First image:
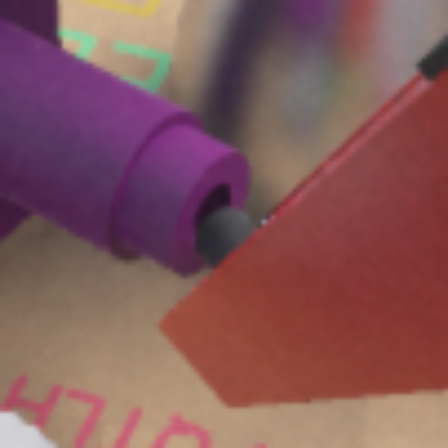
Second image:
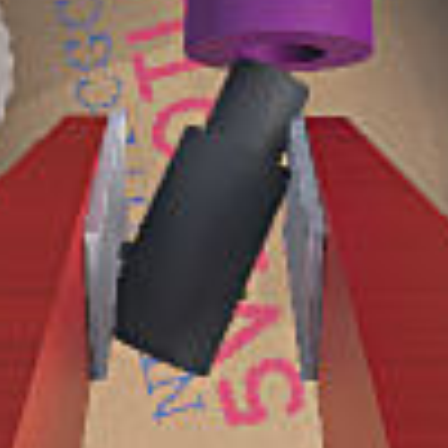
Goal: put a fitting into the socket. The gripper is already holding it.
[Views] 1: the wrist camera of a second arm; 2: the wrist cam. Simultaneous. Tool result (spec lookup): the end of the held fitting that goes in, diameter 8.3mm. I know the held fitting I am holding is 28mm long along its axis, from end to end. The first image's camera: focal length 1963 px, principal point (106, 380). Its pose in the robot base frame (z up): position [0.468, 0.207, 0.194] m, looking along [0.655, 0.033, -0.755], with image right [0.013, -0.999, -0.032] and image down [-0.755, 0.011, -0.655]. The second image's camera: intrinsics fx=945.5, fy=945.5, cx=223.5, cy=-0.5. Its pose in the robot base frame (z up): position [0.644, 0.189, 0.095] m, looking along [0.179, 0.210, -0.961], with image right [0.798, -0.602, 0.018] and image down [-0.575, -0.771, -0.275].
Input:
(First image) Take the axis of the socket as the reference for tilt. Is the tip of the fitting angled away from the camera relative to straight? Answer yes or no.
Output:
yes

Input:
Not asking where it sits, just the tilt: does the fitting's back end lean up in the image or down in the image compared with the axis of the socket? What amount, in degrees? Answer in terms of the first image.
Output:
down, 19°

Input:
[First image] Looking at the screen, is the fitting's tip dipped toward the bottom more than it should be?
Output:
No

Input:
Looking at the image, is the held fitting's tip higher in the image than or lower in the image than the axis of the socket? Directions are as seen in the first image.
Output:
lower

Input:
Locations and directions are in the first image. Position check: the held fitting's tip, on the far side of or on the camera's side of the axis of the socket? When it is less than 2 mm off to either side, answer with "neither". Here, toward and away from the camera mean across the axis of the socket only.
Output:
neither

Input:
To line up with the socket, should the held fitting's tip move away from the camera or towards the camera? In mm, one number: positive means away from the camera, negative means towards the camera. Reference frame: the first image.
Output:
-1
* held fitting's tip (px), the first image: (219, 229)
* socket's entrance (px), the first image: (211, 214)
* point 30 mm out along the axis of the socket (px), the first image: (396, 309)
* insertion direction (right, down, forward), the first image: [-0.79, -0.45, 0.42]
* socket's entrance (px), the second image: (278, 54)
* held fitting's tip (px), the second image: (272, 74)
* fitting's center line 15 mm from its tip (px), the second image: (211, 214)
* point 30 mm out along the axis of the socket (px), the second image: (282, 378)
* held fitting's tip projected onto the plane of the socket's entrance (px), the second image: (272, 57)
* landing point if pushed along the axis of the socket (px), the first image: (208, 224)
